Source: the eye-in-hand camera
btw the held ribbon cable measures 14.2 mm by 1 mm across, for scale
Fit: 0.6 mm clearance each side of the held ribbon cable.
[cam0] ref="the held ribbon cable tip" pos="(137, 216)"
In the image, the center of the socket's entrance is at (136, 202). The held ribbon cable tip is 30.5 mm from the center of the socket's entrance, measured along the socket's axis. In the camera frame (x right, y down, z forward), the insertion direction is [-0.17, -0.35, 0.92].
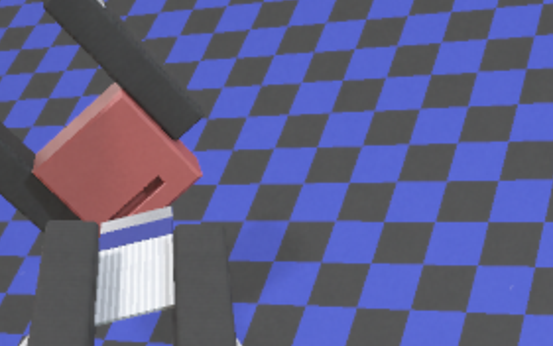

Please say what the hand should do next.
Tilt the held ribbon cable's rear end 4 degrees to the right and 12 degrees toward the viewer, pivoting on its tip. Turn it 26 degrees anticlockwise, as seen from its rear end. Move the held ribbon cable 7.0 mm away from the viewer. Then guide it straight in.
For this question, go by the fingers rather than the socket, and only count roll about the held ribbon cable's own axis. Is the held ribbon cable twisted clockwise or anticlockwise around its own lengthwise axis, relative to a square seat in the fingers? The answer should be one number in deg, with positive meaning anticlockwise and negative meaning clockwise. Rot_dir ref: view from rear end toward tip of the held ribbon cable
18
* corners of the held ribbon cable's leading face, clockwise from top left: (101, 223), (171, 205), (172, 210), (102, 227)
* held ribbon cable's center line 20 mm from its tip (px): (135, 273)
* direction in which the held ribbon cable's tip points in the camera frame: [-0.11, -0.55, 0.83]
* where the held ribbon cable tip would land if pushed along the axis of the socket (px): (131, 172)
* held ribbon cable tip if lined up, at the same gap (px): (141, 249)
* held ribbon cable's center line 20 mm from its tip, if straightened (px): (141, 251)
